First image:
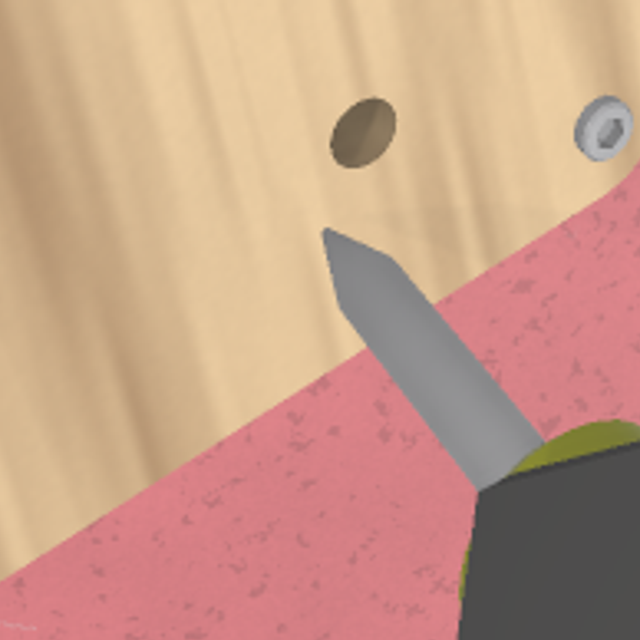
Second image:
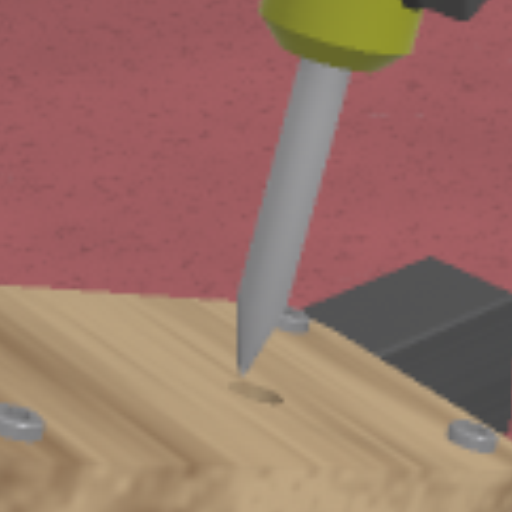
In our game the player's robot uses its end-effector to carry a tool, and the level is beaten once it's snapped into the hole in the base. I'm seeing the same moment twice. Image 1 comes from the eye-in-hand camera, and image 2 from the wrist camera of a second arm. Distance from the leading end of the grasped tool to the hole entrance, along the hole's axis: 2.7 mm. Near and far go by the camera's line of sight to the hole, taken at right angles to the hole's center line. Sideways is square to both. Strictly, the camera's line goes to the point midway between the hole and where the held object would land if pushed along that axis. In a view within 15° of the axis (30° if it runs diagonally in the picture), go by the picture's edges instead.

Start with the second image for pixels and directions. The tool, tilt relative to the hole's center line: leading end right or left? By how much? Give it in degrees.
right, 1.4 degrees

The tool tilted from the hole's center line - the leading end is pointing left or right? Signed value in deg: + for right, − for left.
+1.4

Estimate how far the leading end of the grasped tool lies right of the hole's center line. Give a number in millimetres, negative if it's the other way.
-1.5

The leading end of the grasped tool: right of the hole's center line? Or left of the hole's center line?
left

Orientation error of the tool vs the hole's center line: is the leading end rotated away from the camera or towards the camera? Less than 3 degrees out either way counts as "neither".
neither

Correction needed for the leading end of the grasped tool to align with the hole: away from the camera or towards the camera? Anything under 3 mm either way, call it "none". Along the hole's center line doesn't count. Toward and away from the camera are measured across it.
away

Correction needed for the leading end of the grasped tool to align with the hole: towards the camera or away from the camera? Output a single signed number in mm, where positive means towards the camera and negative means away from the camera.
-5.3
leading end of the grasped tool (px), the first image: (325, 232)
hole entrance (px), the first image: (363, 133)
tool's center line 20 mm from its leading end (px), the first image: (486, 433)
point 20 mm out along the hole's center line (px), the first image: (535, 304)
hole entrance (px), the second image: (256, 393)
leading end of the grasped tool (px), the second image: (241, 374)
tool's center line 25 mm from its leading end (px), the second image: (324, 71)
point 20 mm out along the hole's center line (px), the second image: (326, 161)
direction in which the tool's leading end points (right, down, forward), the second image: [-0.25, 0.89, 0.38]
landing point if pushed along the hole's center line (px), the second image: (232, 405)
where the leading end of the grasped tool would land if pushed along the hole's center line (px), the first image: (306, 210)
